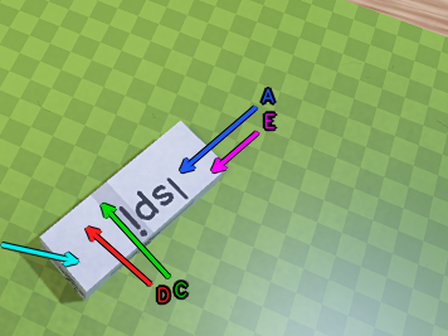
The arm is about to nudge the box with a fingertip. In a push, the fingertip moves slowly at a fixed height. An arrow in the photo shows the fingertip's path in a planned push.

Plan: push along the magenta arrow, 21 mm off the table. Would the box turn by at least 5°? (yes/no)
no
